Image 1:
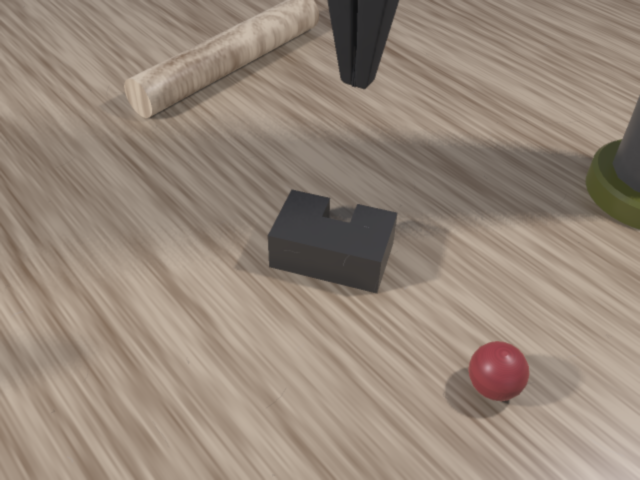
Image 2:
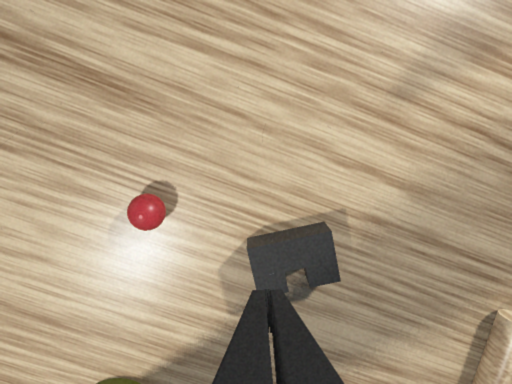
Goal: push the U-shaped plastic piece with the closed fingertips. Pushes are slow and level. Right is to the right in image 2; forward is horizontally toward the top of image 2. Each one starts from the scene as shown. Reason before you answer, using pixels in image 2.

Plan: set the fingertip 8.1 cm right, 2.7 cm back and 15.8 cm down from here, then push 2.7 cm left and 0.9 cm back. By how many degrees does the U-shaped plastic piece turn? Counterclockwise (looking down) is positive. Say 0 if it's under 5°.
Center of mass: (291, 257)
Path: (347, 238) to (318, 247)
Looking along the push, its line passes 0.2 cm left of the center of mass.
That leaves almost no lever to turn it.
Answer: 0

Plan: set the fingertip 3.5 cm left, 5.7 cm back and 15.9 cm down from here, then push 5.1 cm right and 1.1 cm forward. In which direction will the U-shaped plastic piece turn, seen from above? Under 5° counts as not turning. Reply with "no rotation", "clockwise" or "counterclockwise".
Center of mass: (291, 257)
Path: (221, 269) to (276, 257)
Looking along the push, its line passes 0.1 cm right of the center of mass.
That leaves almost no lever to turn it.
Answer: no rotation

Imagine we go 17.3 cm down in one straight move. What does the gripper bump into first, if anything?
Path of the gripper's tip: (267, 297) to (259, 206)
Height above the table: 16.6 cm to -0.7 cm
After 16.8 cm, a finger hits the table at (258, 203).
Answer: The table

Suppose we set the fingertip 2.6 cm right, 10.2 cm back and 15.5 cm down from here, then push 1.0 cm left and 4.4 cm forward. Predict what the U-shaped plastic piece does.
Center of mass: (291, 257)
Path: (286, 315) to (277, 272)
Looking along the push, its line passes 1.6 cm left of the center of mass.
Pushing on the left turns it clockwise.
Answer: It slides, and turns clockwise by about 20° (seen from above).

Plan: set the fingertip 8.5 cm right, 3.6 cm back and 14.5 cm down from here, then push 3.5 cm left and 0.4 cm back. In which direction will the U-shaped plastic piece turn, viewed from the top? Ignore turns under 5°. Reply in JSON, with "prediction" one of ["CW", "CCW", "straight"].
Center of mass: (291, 257)
Path: (356, 253) to (316, 257)
The line of the push goes through the center of mass.
That leaves almost no lever to turn it.
Answer: {"prediction": "straight"}

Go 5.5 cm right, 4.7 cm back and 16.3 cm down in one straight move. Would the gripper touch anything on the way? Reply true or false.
Path of the gripper's tip: (267, 297) to (318, 257)
Height above the table: 16.6 cm to 0.4 cm
After 15.1 cm, a finger hits the U-shaped plastic piece at (314, 264).
Answer: true
